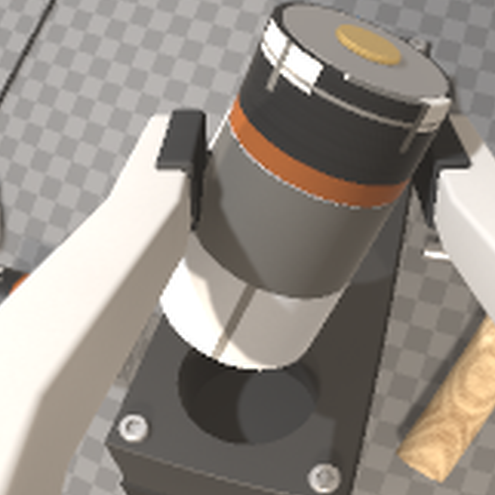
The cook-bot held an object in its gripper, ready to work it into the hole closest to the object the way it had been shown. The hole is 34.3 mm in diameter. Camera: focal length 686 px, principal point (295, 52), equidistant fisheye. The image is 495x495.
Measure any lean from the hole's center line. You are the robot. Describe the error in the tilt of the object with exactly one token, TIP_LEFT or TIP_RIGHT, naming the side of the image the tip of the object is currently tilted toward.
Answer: TIP_LEFT
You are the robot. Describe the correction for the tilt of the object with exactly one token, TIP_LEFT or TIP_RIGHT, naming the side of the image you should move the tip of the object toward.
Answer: TIP_RIGHT
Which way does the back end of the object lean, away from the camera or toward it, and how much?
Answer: Away from the camera, 10.4 degrees.
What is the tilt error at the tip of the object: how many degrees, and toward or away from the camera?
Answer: 10.4° toward the camera
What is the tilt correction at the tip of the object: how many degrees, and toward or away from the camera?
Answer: 10.4° away from the camera
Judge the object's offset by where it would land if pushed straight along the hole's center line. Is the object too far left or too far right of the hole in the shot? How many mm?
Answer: Left, 1.2 mm
